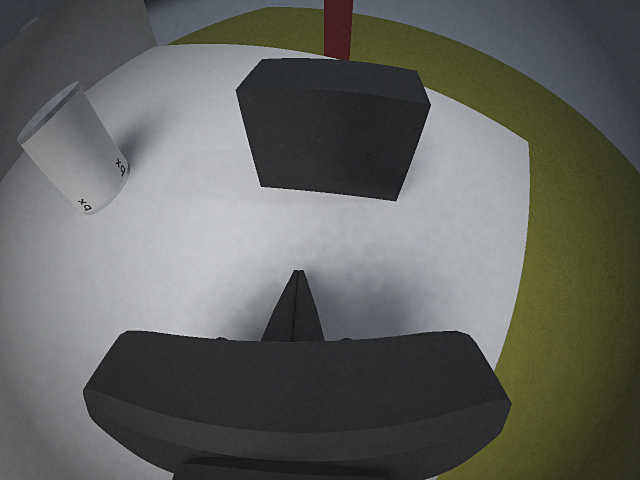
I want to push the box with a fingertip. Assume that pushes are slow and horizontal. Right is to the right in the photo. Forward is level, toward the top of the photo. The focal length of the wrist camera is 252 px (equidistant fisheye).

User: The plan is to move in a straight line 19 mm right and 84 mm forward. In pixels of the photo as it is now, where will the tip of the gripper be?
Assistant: (329, 165)

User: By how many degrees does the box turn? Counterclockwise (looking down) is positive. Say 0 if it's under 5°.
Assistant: 0
